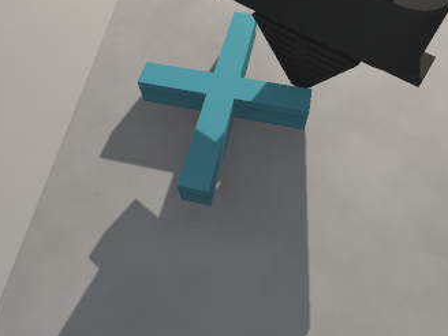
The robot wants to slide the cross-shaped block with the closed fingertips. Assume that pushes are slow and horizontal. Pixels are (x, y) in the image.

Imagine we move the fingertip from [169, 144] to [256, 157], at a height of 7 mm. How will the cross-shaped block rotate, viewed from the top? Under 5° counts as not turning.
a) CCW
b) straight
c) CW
a
